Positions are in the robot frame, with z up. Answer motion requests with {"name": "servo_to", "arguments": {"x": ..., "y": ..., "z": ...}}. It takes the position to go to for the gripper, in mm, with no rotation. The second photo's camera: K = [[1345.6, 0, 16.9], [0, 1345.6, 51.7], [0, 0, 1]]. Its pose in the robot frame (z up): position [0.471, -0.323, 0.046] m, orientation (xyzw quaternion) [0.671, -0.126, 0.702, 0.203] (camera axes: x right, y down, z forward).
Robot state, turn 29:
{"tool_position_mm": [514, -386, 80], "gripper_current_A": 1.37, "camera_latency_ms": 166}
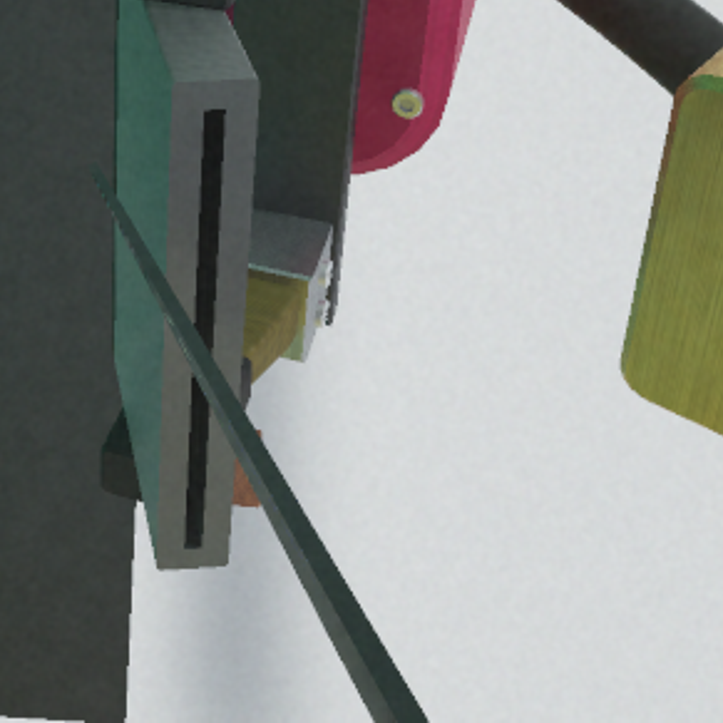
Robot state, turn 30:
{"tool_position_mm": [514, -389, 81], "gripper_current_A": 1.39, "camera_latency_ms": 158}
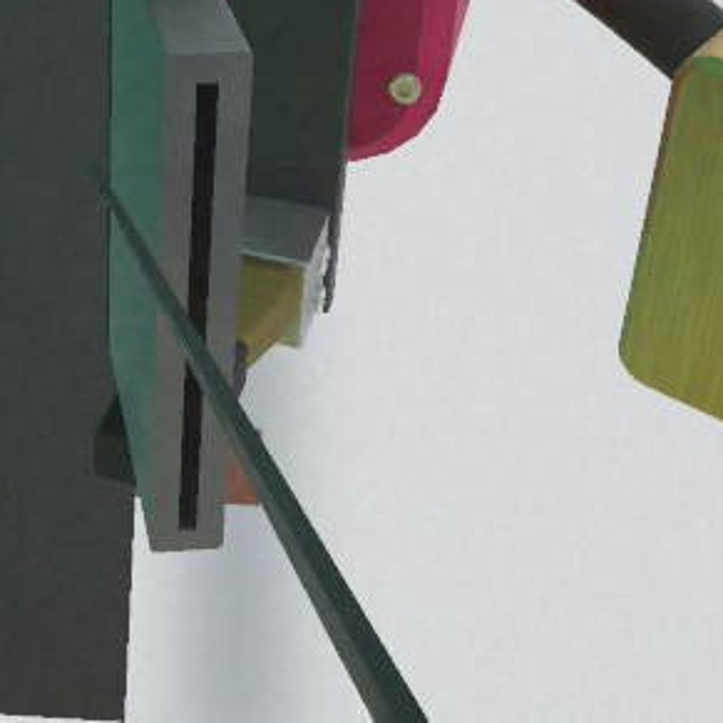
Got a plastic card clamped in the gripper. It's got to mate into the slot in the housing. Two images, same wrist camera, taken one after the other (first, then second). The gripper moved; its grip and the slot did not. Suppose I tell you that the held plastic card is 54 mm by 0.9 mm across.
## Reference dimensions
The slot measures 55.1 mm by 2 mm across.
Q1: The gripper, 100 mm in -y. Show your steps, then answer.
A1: Now at [514, -389, 81]
Move by [0, -100, 0]
x: 514 + 0 = 514
y: -389 - 100 = -489
z: 81 + 0 = 81
Final answer: {"name": "servo_to", "arguments": {"x": 514, "y": -489, "z": 81}}
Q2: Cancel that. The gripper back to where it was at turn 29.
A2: {"name": "servo_to", "arguments": {"x": 514, "y": -386, "z": 80}}
